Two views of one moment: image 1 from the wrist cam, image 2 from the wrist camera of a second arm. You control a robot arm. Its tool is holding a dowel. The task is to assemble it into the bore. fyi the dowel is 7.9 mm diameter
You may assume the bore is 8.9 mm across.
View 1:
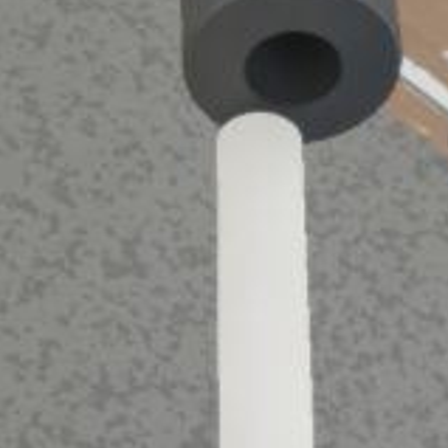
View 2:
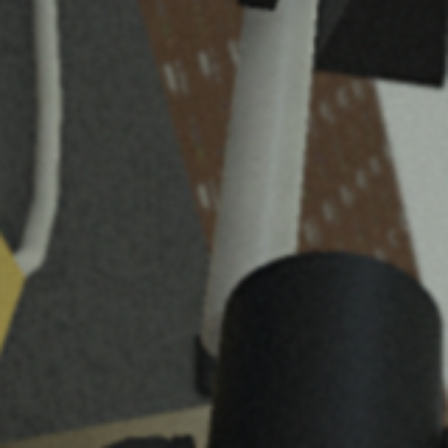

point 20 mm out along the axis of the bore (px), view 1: (305, 249)
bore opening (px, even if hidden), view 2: (333, 325)
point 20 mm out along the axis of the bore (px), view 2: (343, 168)
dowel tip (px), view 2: (244, 344)
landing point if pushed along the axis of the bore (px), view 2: (244, 345)
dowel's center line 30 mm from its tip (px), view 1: (265, 408)
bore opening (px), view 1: (293, 69)
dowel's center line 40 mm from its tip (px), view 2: (274, 65)
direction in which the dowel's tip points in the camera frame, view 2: [-0.03, 0.81, -0.58]
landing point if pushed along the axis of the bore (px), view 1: (259, 136)
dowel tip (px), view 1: (259, 137)
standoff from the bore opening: 0.000 m

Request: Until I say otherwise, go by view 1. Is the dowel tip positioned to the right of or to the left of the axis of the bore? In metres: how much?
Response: left, 0.003 m

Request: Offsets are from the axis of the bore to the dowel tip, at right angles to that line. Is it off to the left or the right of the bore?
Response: left

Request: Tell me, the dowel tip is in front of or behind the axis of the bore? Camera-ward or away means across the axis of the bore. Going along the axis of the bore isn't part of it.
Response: behind

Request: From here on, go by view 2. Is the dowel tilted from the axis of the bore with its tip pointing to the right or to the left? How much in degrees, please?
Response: 0°
